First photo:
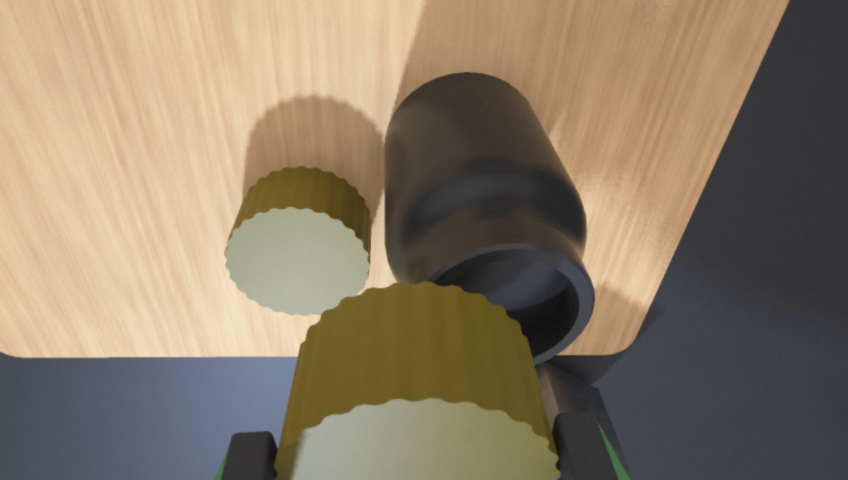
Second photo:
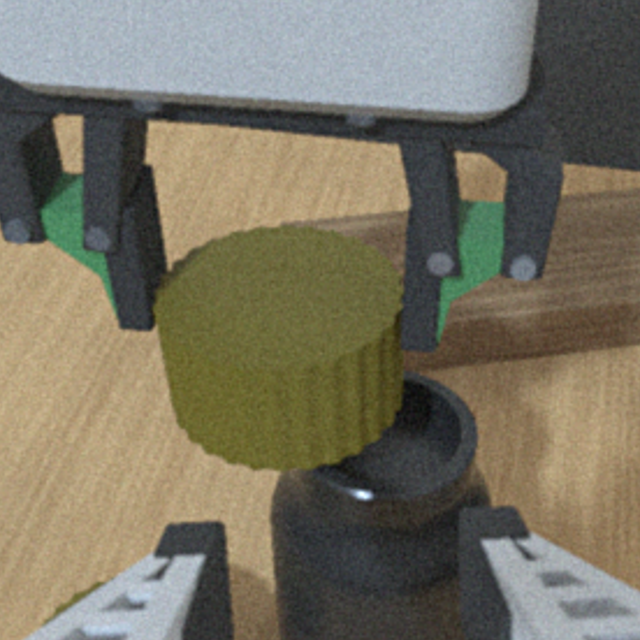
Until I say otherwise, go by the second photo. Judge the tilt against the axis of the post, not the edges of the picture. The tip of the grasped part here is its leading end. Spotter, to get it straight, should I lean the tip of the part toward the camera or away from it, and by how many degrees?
Away from the camera, 2°

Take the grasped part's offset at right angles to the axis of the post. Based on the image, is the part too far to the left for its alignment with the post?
Yes
